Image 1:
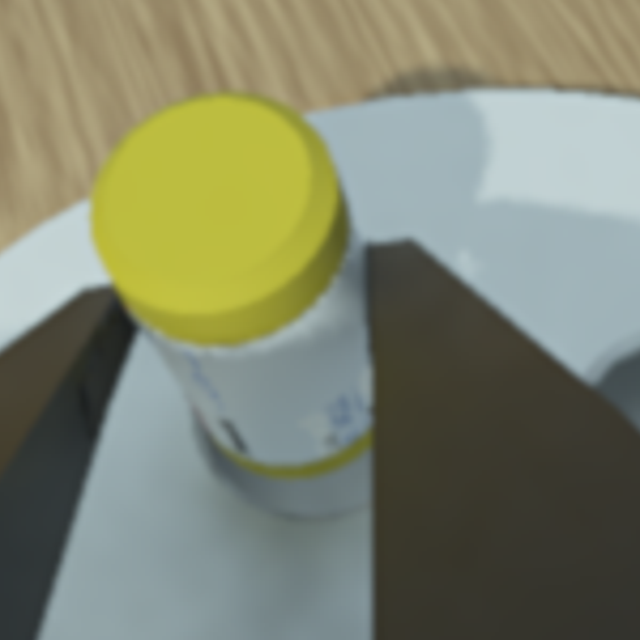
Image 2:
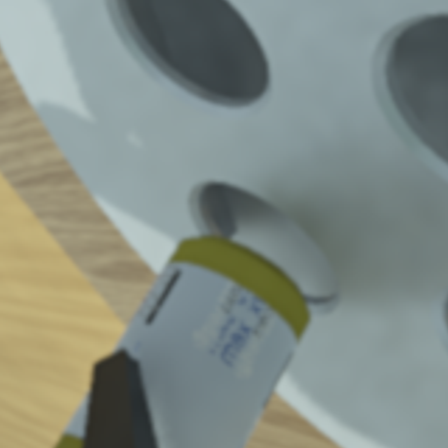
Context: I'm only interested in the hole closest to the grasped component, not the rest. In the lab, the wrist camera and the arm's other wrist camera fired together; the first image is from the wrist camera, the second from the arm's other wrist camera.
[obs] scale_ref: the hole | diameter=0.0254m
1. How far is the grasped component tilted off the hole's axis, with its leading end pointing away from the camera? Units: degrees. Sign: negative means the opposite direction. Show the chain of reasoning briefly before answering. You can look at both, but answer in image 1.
Leading end at (303, 387)
30 mm back along its center line: (244, 264)
If it were straight, that would be at (290, 238)
The difference has a component of 19.4 px closer to the camera
At about 8.88 px/mm, that's 19.4 / 8.88 = 2.2 mm
Its rear end leans asin(2.2 / 30) = 4° that way, so its leading end points farther from the camera
Final answer: +4
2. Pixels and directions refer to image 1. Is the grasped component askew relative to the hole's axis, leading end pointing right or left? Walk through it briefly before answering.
Leading end at (303, 387)
30 mm back along its center line: (244, 264)
If it were straight, that would be at (290, 238)
The difference has a component of 48.1 px left
At about 10.59 px/mm, that's 48.1 / 10.59 = 4.5 mm
Its rear end leans asin(4.5 / 30) = 9° that way, so its leading end points right
Final answer: Right
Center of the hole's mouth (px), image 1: (314, 403)
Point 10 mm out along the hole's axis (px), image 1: (310, 360)
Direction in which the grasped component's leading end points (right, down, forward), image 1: [0.17, 0.55, 0.82]
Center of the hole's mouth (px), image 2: (260, 248)
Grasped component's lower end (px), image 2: (247, 272)
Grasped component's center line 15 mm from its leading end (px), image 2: (201, 354)
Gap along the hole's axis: 4.2 mm
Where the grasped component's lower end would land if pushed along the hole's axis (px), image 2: (263, 253)
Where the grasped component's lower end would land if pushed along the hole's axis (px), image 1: (305, 405)
